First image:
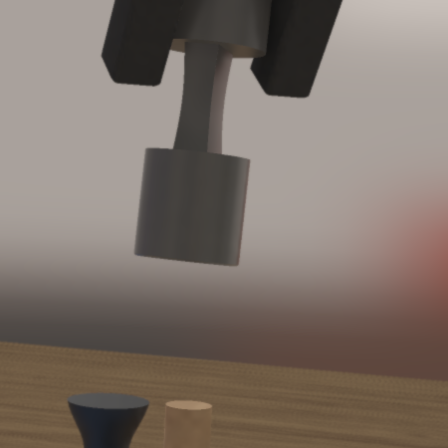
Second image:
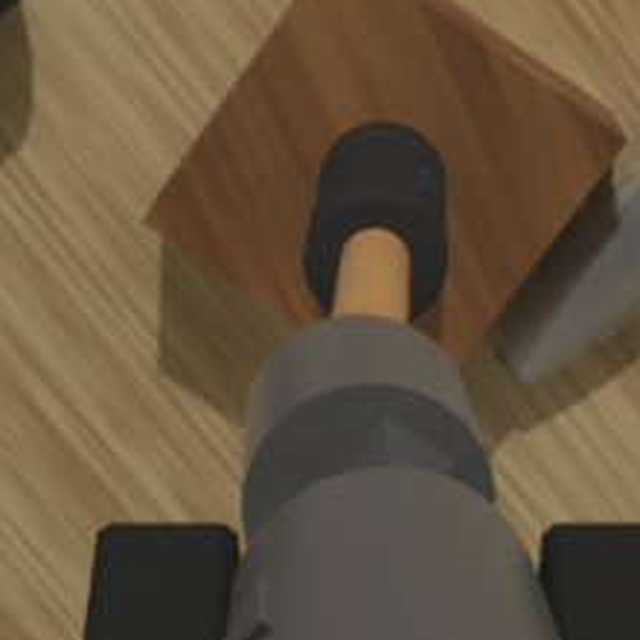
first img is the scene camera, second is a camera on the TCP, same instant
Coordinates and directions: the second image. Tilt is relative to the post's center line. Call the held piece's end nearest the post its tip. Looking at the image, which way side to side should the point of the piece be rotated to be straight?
Right
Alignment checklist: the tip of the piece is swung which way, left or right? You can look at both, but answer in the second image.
left
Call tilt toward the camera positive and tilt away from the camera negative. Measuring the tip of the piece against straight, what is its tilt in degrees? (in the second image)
-3°
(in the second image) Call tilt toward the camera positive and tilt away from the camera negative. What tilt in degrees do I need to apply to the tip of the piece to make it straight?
+3°
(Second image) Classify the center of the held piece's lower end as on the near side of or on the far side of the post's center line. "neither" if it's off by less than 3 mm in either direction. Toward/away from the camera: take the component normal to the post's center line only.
near side
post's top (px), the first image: (188, 405)
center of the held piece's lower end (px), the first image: (185, 260)
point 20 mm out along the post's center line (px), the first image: (195, 268)
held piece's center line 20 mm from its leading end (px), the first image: (200, 126)
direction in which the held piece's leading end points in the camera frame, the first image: [-0.11, 0.99, 0.00]
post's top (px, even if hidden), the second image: (364, 377)
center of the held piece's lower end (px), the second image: (357, 421)
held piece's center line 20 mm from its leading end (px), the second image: (373, 532)
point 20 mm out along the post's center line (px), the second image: (354, 475)
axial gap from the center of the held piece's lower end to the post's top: 20.7 mm
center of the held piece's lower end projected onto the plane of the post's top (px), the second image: (366, 327)
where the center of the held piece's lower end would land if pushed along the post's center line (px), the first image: (179, 399)
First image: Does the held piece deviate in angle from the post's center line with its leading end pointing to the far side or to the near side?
near side
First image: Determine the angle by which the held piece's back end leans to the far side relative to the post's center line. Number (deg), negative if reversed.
4
